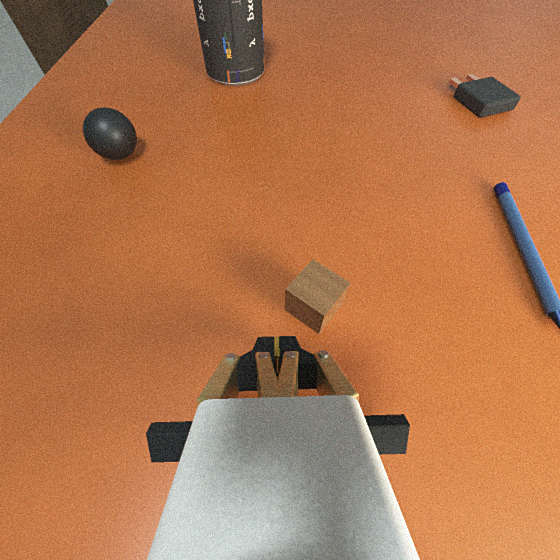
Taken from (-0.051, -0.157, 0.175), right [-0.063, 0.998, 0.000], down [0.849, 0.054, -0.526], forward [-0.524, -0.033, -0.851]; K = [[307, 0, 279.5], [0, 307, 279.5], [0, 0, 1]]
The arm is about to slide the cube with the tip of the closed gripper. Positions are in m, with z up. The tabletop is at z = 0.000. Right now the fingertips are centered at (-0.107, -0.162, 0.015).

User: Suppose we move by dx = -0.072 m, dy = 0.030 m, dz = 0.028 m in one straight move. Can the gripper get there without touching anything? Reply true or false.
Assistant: false

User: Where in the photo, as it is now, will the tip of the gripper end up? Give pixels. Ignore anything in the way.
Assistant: (336, 215)

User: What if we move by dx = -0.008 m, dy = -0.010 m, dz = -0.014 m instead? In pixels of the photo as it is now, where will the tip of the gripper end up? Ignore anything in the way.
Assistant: (261, 341)

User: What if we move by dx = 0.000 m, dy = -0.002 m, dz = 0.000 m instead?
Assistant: (273, 347)

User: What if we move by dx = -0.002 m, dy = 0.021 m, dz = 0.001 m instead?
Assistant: (316, 345)
